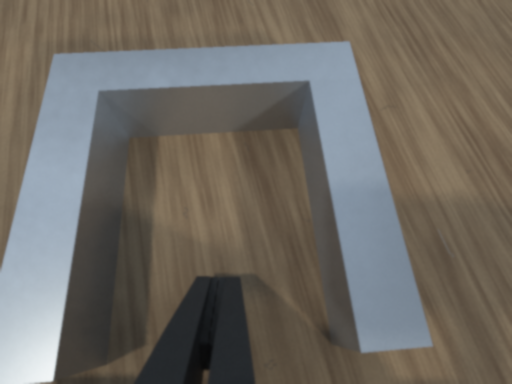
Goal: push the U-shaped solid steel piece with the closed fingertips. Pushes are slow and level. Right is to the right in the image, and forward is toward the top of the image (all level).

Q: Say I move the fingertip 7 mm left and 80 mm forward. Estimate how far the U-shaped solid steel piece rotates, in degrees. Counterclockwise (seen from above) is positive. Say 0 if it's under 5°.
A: 0

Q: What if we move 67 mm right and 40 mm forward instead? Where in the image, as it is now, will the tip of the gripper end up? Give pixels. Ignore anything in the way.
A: (402, 176)
